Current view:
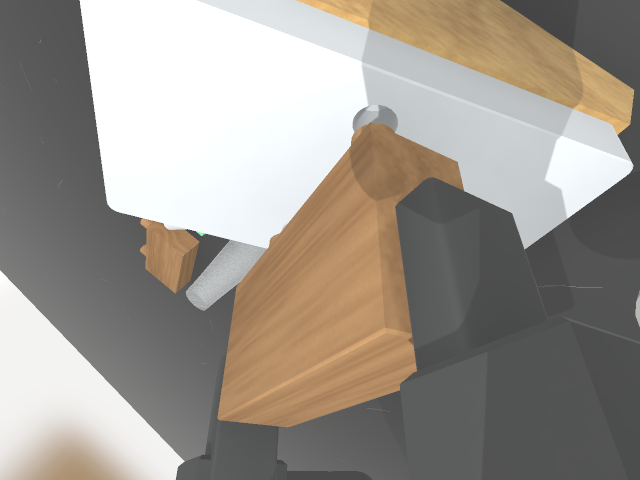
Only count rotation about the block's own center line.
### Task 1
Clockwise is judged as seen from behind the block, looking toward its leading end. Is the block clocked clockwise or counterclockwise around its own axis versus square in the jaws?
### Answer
Counterclockwise

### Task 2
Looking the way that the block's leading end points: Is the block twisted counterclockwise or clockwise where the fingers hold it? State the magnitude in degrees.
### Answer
2° counterclockwise

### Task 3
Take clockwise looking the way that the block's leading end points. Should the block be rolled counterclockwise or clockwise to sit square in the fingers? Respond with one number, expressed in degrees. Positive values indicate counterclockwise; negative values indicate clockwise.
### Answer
-2
